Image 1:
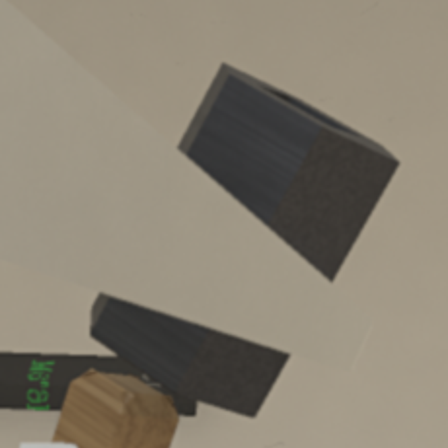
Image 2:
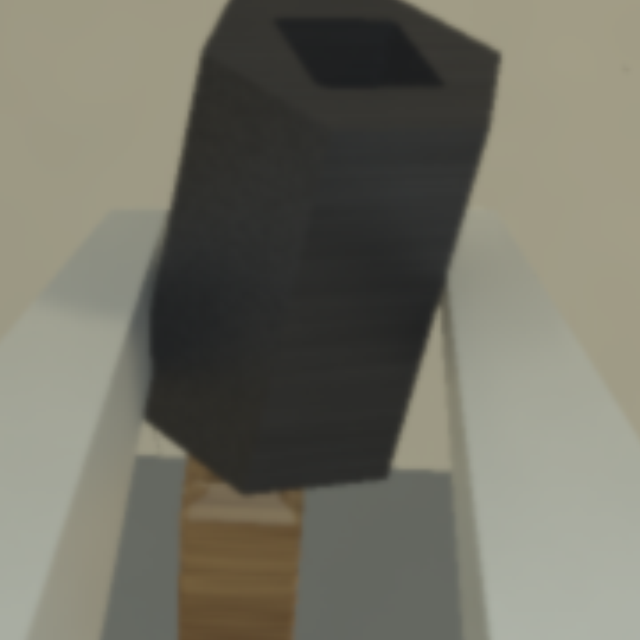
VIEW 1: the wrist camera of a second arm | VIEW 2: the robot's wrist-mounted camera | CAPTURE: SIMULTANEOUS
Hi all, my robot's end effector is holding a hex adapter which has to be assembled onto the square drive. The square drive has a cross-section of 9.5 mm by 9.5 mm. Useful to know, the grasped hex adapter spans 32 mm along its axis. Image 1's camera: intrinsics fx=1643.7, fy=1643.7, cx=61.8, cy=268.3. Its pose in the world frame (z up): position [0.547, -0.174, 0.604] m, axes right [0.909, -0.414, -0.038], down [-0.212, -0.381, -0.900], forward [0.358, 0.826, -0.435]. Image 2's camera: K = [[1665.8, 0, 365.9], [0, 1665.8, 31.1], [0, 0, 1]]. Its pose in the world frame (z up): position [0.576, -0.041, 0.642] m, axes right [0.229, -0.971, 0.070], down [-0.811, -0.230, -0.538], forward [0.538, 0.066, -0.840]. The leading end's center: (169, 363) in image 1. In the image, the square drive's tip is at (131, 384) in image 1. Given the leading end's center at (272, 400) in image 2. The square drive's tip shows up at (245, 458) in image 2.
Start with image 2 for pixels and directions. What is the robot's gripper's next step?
Swing the hex adapter's rear end 8° left and 5° to the near side, pivoting on its leading end. Roll it 21° clockwise, as seen from its rear end. Move the hex adapter 1.8 mm left and 2.9 mm to the near side. Then push it straight on.
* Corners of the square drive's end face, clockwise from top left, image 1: (84, 367), (134, 373), (177, 400), (127, 394)
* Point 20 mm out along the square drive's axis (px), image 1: (188, 215)
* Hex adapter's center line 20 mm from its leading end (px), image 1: (256, 207)
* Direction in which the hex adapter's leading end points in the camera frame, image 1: [-0.46, 0.86, 0.22]
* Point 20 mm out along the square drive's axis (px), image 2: (256, 262)
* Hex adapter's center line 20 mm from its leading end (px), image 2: (323, 190)
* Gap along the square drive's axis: 3.5 mm
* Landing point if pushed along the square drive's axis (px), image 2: (270, 432)
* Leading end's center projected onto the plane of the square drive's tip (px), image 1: (159, 392)
